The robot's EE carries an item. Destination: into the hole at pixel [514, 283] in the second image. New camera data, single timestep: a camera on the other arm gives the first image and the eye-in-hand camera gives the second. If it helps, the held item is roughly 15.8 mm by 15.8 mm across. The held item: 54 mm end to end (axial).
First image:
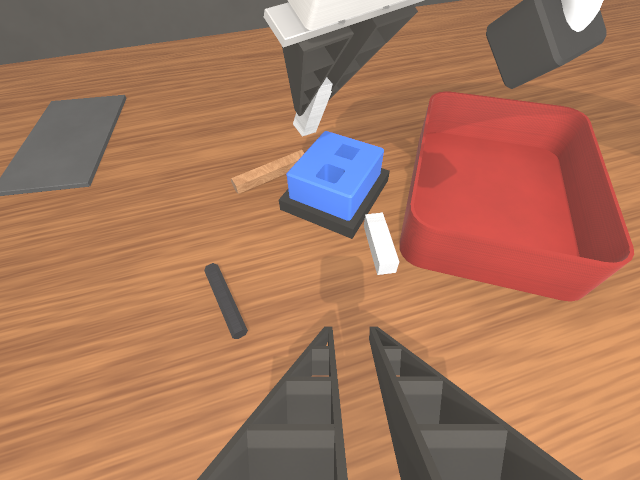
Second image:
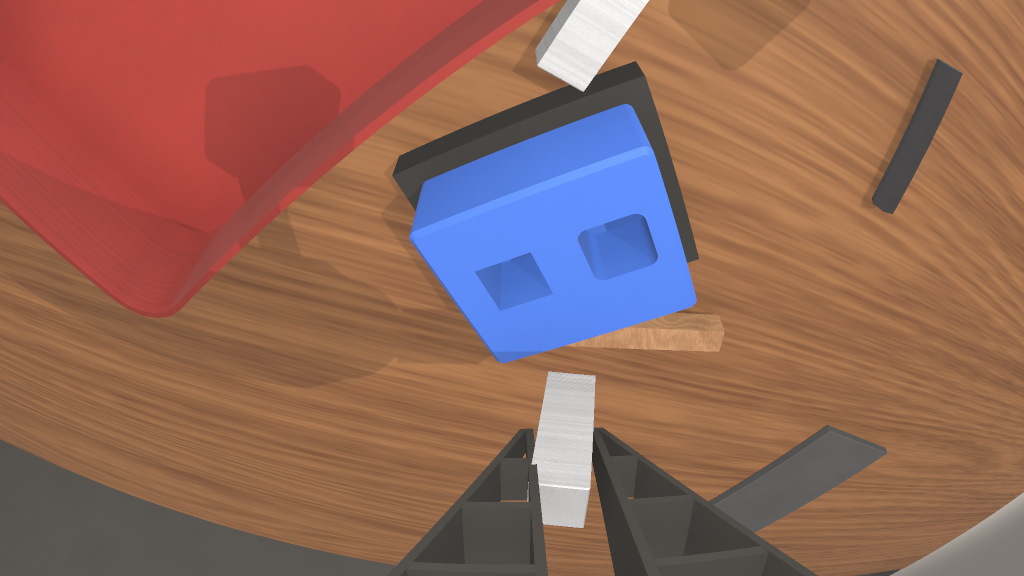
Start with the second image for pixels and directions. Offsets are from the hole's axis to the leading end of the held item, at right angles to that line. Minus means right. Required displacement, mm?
16 mm
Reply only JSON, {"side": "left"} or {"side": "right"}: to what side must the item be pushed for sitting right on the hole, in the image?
{"side": "left"}
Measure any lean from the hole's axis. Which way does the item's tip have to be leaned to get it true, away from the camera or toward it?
Toward
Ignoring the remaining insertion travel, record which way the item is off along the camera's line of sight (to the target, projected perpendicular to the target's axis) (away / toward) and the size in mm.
Away, 41 mm
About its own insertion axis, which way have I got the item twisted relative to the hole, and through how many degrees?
Clockwise, through 24 degrees.
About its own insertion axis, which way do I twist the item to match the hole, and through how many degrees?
Counterclockwise, through 24 degrees.
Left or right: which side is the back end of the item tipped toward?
Left
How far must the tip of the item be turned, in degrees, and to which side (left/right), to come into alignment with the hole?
7 degrees, left
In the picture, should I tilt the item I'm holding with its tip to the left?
Yes
